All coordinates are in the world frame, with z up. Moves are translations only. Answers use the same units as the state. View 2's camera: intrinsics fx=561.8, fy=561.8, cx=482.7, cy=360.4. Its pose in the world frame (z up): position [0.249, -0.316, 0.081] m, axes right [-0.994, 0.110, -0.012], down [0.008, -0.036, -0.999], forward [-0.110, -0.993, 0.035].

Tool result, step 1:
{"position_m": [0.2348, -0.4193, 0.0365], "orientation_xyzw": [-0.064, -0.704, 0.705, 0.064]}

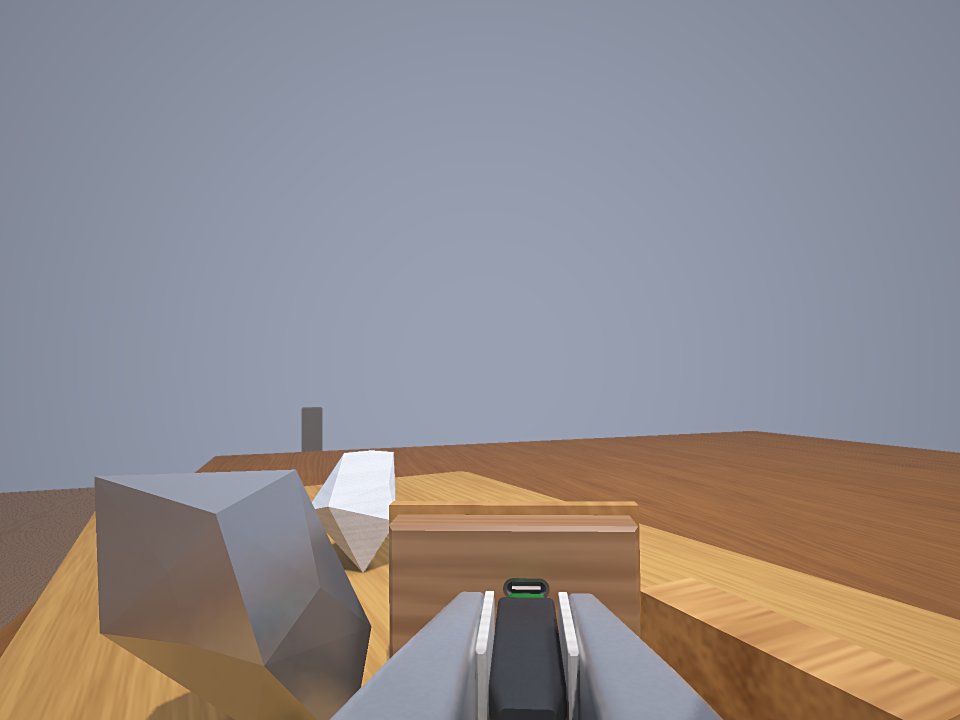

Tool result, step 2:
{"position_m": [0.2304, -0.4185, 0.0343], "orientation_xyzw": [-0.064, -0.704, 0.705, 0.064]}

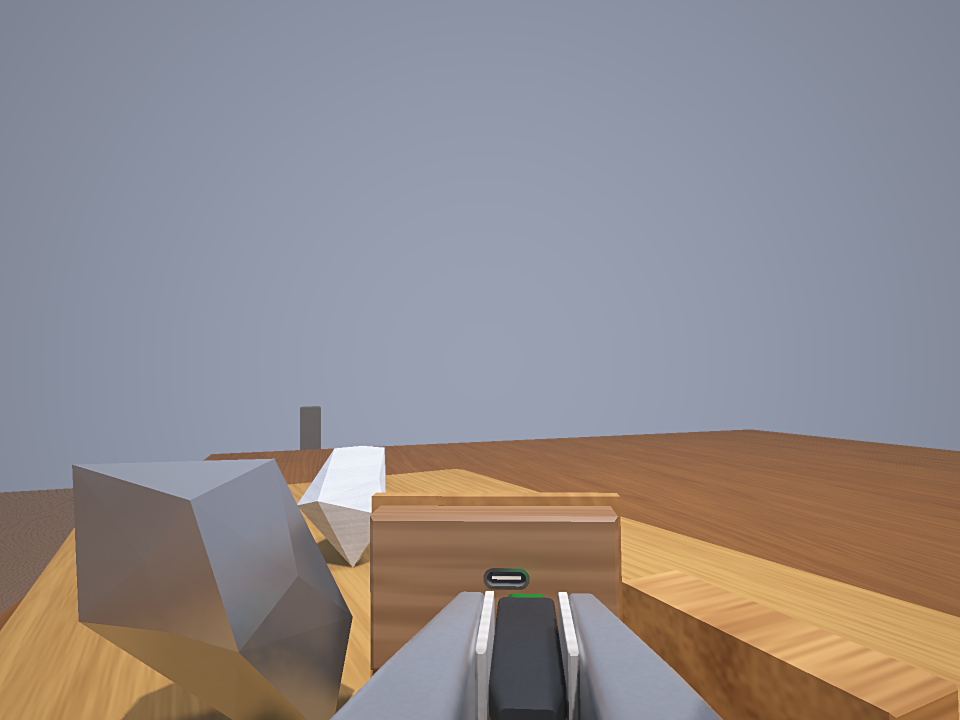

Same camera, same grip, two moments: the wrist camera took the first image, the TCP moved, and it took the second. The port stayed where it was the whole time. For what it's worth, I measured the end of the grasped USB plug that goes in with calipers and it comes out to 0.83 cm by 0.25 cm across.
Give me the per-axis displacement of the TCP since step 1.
[-0.0044, 0.0008, -0.0022]

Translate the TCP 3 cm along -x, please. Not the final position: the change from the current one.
[-0.0300, 0.0000, 0.0000]
